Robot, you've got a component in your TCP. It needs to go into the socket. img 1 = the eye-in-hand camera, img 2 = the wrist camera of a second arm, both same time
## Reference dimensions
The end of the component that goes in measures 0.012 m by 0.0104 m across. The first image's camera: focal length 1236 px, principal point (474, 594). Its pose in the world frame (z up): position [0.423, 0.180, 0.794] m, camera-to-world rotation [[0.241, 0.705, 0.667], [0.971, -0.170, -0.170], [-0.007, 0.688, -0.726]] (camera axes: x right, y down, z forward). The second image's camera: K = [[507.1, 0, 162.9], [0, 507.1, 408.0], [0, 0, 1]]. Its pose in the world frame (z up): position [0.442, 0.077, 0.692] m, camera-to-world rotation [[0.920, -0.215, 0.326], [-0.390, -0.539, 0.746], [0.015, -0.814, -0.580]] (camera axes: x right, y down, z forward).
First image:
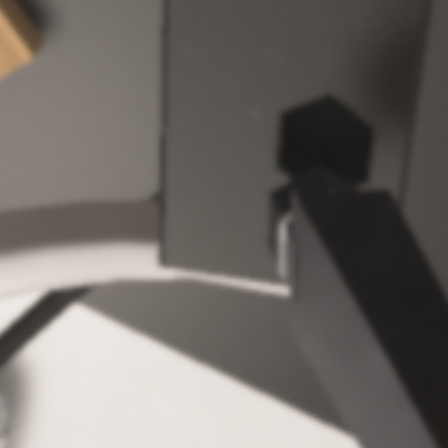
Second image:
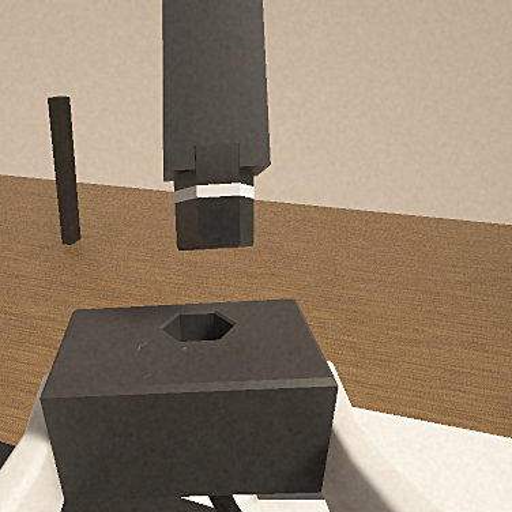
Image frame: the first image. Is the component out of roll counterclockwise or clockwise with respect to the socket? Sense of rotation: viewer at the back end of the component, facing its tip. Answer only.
counterclockwise

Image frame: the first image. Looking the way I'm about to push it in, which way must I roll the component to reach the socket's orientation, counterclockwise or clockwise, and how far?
Clockwise, 3°.

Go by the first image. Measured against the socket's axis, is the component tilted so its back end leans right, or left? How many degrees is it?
19° right

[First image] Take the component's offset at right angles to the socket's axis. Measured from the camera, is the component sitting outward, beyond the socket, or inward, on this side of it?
Outward

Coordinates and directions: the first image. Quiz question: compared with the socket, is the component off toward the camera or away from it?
Away from it
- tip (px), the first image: (313, 216)
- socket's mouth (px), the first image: (325, 148)
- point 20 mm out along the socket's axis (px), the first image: (309, 215)
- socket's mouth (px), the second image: (197, 325)
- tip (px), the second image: (215, 248)
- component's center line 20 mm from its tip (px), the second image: (211, 103)
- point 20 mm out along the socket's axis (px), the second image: (194, 202)
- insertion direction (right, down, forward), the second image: [0.06, 0.82, 0.57]
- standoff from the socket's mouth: 12.9 mm
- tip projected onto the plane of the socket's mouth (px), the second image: (215, 324)
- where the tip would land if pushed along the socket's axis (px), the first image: (323, 173)
